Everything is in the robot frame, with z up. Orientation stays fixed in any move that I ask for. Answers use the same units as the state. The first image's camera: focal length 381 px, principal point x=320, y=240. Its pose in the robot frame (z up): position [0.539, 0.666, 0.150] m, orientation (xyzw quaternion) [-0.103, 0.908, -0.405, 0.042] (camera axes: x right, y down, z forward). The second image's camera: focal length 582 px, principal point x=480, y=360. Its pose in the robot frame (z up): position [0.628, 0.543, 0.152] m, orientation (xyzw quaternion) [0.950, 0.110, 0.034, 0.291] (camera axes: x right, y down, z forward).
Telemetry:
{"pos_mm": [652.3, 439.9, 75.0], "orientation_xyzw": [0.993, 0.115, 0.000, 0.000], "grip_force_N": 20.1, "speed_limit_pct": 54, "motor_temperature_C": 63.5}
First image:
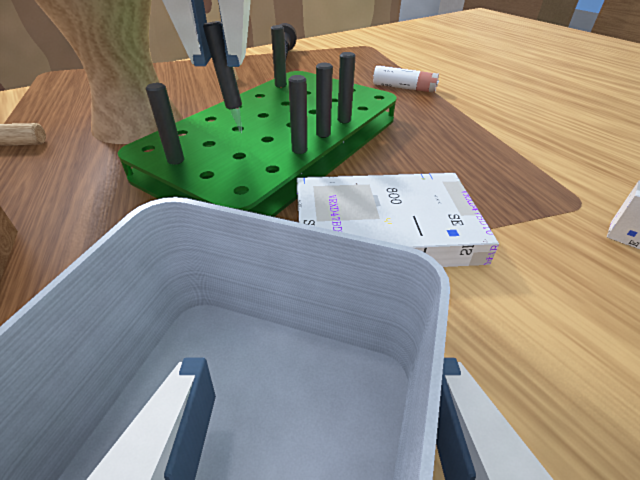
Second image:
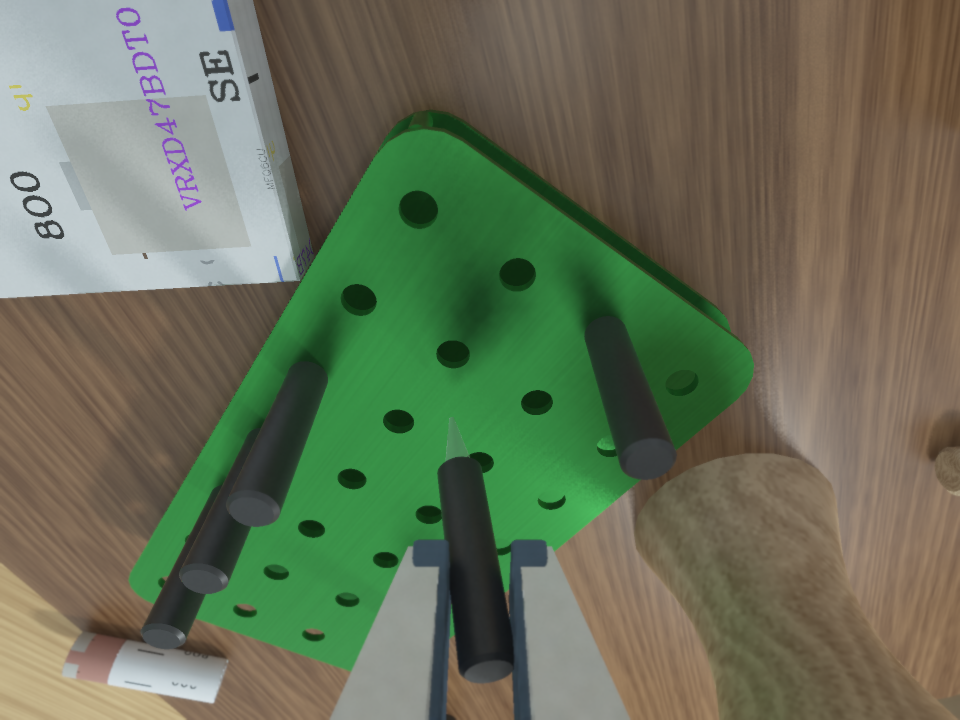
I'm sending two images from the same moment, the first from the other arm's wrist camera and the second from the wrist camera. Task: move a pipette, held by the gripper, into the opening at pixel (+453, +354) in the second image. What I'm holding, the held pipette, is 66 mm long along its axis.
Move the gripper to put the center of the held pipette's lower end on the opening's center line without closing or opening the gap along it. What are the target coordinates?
[649.3, 454.4, 75.0]

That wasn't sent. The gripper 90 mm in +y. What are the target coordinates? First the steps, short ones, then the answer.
Now at [652.3, 439.9, 75.0]
Move by [0.0, 90.0, 0.0]
x: 652.3 + 0.0 = 652.3
y: 439.9 + 90.0 = 529.9
z: 75.0 + 0.0 = 75.0
=> [652.3, 529.9, 75.0]
